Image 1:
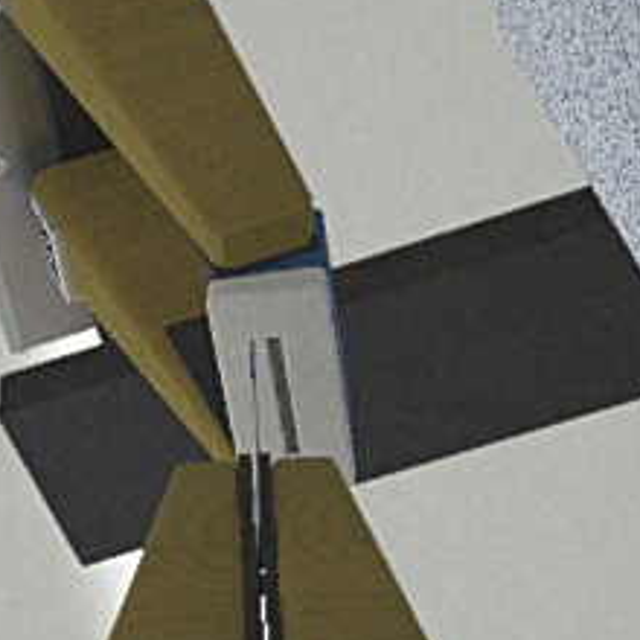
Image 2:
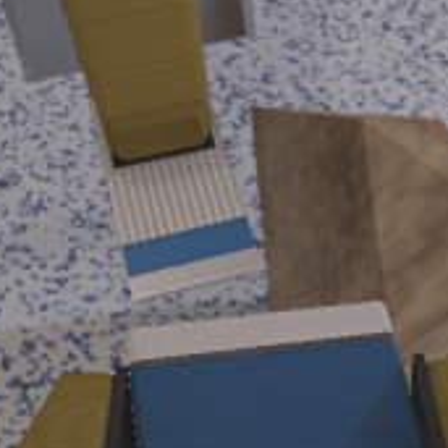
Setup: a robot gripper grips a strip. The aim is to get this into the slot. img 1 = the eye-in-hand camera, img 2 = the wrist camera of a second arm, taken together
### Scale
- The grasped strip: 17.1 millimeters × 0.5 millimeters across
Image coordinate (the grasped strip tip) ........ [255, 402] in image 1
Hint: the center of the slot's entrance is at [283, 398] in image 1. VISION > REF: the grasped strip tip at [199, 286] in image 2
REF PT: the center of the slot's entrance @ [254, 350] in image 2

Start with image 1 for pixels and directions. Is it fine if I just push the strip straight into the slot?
No. Tilt the strip's back end 2.1° left and 4.5° farther from the camera, pivoting on its leading end. Twist it 6.7° counterclockwise, as seen from its back end. Move the strip 4 mm right and 5 mm farther from the camera. Then slide it straight in.
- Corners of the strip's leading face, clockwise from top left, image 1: [250, 342], [254, 341], [259, 459], [255, 460]
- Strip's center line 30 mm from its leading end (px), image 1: [258, 538]
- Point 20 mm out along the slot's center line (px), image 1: [282, 488]
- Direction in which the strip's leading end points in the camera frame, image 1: [0.00, -0.50, 0.87]
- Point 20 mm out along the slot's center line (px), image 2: [231, 233]
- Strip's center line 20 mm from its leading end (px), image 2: [170, 181]
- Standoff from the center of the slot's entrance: 9 mm
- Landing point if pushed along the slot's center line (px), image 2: [209, 343]
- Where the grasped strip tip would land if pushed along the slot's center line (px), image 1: [256, 363]

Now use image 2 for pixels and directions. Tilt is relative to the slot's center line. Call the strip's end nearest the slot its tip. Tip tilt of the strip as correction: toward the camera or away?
As correction, the tip should be tilted 2.4° away from the camera.

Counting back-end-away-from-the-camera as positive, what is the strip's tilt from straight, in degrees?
2.4 degrees
